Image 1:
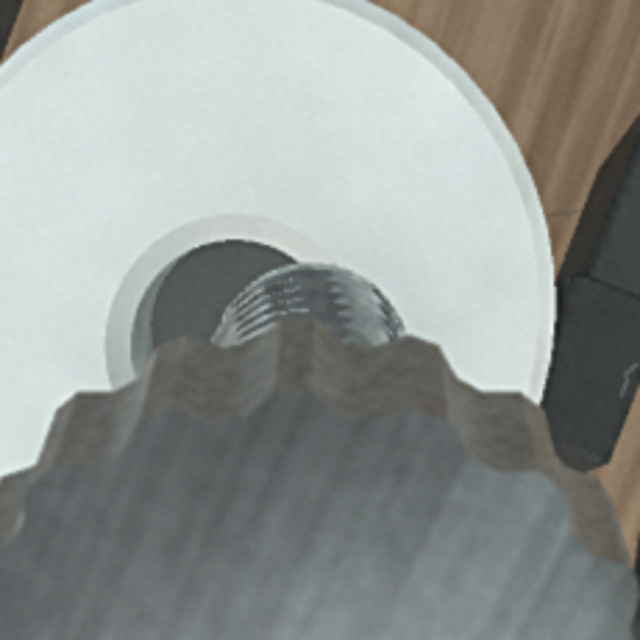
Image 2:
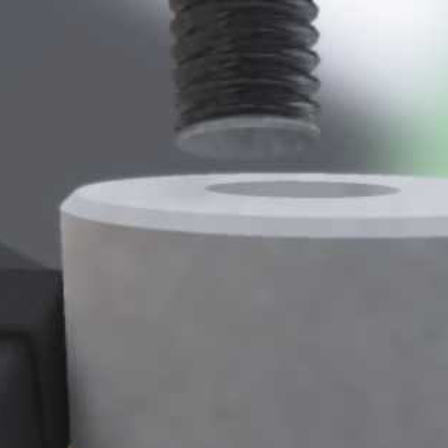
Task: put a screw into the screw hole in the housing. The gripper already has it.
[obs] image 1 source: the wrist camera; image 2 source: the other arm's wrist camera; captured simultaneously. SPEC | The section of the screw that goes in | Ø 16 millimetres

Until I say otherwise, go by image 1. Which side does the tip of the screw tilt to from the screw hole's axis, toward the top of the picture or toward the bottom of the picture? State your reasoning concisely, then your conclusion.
Tip at (310, 356)
30 mm back along its center line: (303, 506)
If it were straight, that would be at (324, 387)
The difference has a component of 120.8 px toward the bottom of the picture
At about 15.43 px/mm, that's 120.8 / 15.43 = 7.8 mm
Its rear end leans asin(7.8 / 30) = 15° that way, so its tip points toward the top of the picture
So: Up
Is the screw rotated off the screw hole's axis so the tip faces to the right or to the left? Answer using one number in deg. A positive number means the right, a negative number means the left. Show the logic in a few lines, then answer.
Tip at (310, 356)
30 mm back along its center line: (303, 506)
If it were straight, that would be at (324, 387)
The difference has a component of 18.2 px to the left
At about 15.39 px/mm, that's 18.2 / 15.39 = 1.2 mm
Its rear end leans asin(1.2 / 30) = 2° that way, so its tip points to the right
So: 2
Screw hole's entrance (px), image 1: (234, 348)
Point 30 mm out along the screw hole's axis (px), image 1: (229, 376)
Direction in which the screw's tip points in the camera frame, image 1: [0.07, -0.49, 0.87]
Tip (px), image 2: (247, 144)
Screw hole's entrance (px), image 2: (302, 188)
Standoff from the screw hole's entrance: 4.7 mm
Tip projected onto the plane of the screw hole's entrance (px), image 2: (247, 189)
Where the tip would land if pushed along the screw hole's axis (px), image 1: (309, 352)
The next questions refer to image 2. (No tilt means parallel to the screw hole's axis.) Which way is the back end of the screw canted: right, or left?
It's canted left.
